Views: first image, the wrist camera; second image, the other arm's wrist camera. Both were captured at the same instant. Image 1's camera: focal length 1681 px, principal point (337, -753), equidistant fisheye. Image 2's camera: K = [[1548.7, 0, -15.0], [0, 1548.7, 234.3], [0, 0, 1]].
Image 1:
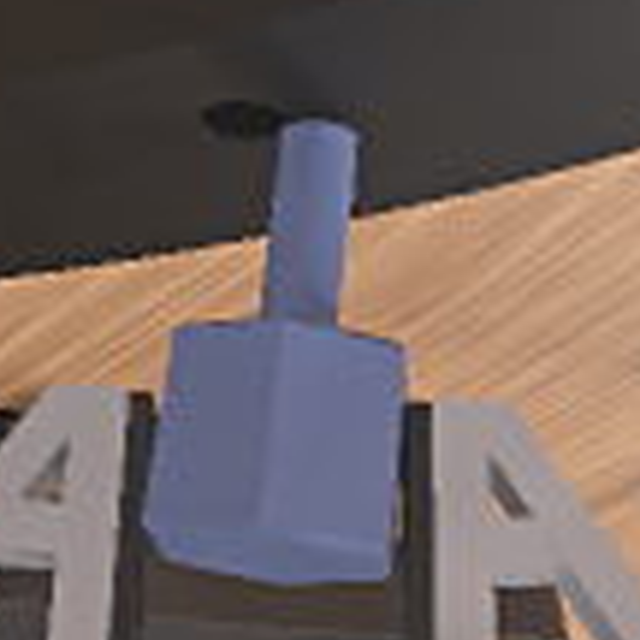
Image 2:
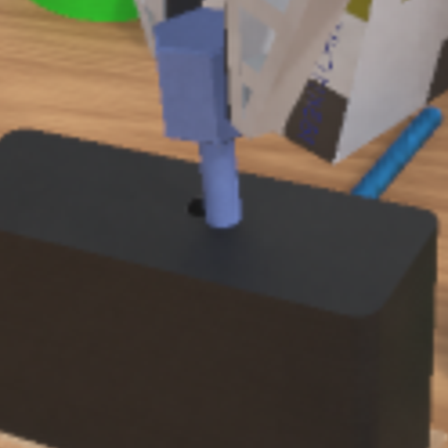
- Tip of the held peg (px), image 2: (223, 220)
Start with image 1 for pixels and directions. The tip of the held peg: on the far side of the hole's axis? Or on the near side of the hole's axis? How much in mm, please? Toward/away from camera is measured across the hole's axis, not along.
0.0 mm
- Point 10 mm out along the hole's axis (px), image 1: (230, 250)
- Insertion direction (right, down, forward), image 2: [0.13, 0.83, 0.54]
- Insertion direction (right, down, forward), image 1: [0.04, -0.54, 0.84]
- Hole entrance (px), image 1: (242, 123)
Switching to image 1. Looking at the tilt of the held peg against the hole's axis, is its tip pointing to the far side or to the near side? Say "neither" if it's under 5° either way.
neither
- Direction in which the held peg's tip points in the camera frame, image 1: [0.09, -0.55, 0.83]
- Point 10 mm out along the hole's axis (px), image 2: (203, 149)
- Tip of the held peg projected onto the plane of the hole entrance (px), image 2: (223, 222)
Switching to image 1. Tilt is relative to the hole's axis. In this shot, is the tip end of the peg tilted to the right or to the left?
It's tilted to the right.
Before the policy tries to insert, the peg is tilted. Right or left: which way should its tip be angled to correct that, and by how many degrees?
Left, 3 degrees
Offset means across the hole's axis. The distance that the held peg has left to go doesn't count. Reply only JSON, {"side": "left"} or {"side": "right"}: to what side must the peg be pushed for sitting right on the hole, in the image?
{"side": "left"}
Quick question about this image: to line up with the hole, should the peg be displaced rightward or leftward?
It should be displaced leftward.
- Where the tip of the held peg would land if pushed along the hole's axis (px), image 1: (320, 129)
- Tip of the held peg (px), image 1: (320, 132)
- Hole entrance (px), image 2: (206, 205)
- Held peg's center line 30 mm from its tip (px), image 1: (270, 541)
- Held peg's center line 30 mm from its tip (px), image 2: (206, 36)
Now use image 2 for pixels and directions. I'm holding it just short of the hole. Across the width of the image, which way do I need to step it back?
To the left.
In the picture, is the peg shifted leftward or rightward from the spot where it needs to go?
It's shifted rightward.
